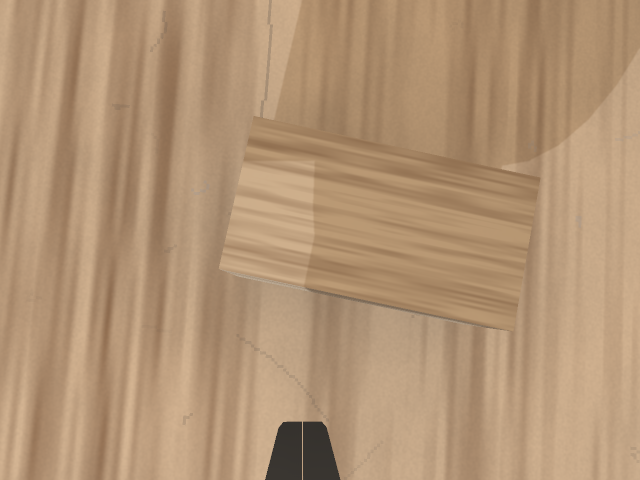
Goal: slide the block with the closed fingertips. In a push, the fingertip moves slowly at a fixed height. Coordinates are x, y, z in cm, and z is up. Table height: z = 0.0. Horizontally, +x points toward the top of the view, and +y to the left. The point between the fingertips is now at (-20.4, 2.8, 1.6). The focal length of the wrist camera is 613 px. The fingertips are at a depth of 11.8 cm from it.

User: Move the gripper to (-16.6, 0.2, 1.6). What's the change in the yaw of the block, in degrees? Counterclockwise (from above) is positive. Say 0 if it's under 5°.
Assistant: 35
